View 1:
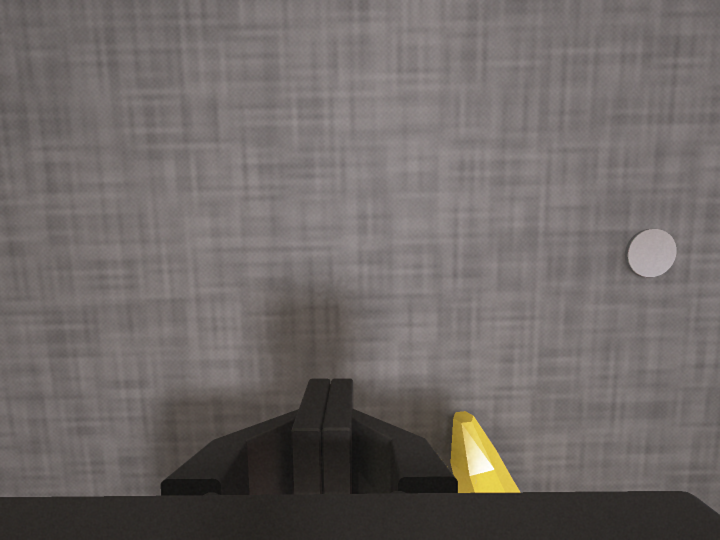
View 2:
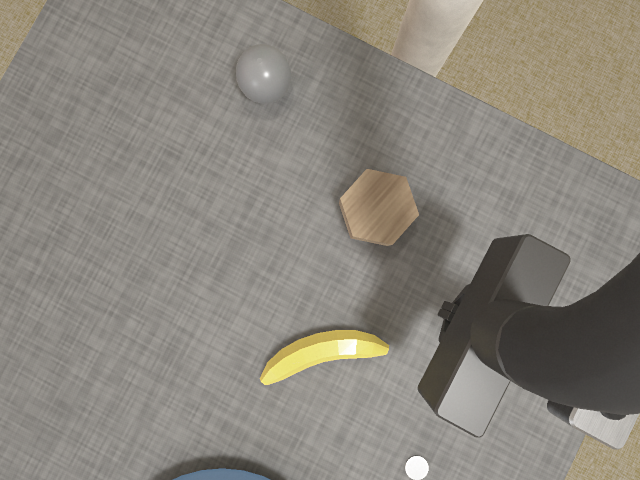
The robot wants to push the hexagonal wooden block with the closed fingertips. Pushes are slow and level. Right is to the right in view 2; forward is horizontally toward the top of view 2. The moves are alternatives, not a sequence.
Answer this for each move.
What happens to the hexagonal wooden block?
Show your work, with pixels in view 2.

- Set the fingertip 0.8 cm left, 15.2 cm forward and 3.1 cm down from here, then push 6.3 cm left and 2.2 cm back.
Center of mass: (377, 208)
Path: (432, 163) to (372, 184)
Looking along the push, its line passes 2.6 cm right of the center of mass.
Pushing on the right turns it counterclockwise.
Answer: It slides, and turns counterclockwise by about 35° (seen from above).

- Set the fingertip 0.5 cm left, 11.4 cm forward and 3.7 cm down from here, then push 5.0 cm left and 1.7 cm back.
Center of mass: (377, 208)
Path: (433, 200) to (386, 216)
Looking along the push, its line passes 1.1 cm left of the center of mass.
Pushing on the left turns it clockwise.
Answer: It slides, and turns clockwise by about 35° (seen from above).

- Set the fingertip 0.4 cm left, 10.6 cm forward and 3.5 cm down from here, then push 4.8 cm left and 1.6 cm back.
Center of mass: (377, 208)
Path: (436, 207) to (390, 222)
Looking along the push, its line passes 1.8 cm left of the center of mass.
Pushing on the left turns it clockwise.
Answer: It slides, and turns clockwise by about 40° (seen from above).

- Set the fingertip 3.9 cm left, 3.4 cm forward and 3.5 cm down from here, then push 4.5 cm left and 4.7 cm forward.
Center of mass: (377, 208)
Path: (403, 276) to (359, 231)
Looking along the push, its line passes 2.9 cm left of the center of mass.
Pushing on the left turns it clockwise.
Answer: It slides, and turns clockwise by about 35° (seen from above).

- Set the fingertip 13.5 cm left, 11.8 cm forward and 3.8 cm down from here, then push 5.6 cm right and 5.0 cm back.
Center of mass: (377, 208)
Path: (310, 196) to (364, 244)
Looking along the push, its line passes 3.6 cm right of the center of mass.
Pushing on the right turns it counterclockwise.
Answer: It slides, and turns counterclockwise by about 50° (seen from above).
